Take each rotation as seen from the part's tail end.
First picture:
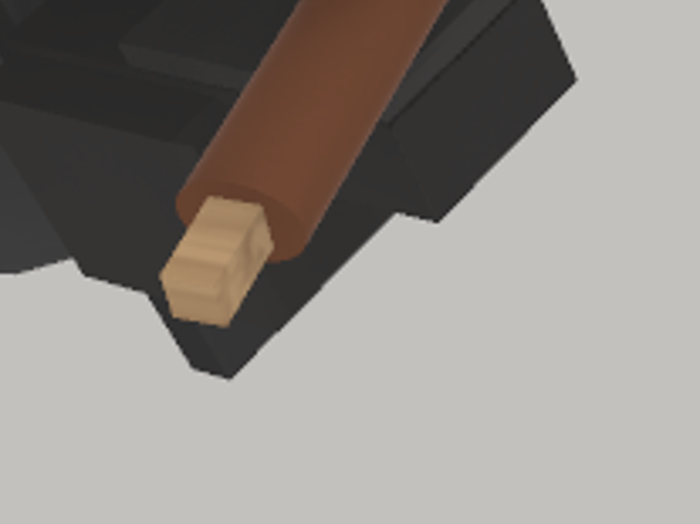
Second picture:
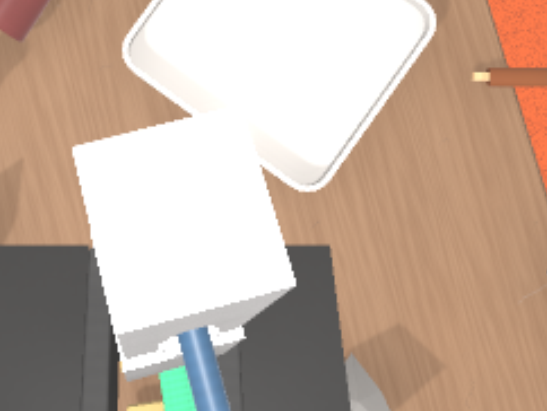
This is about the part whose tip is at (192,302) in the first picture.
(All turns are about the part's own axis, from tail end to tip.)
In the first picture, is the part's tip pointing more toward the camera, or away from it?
Toward
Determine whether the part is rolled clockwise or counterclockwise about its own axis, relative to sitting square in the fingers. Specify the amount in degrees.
Counterclockwise, 15°
